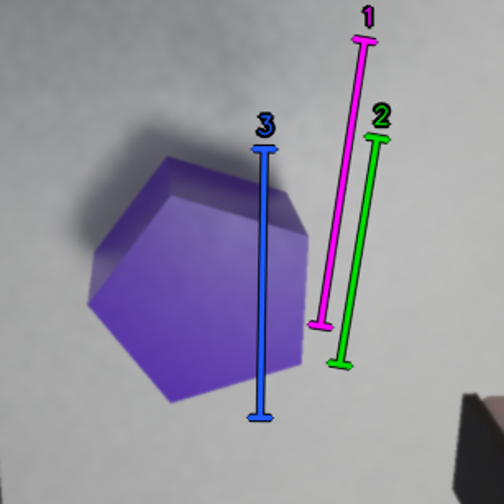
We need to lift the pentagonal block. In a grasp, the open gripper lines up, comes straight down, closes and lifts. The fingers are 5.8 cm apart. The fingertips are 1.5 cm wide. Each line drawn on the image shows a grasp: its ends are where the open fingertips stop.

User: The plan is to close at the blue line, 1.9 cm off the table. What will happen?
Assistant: It's held firmly, and lifts cleanly.
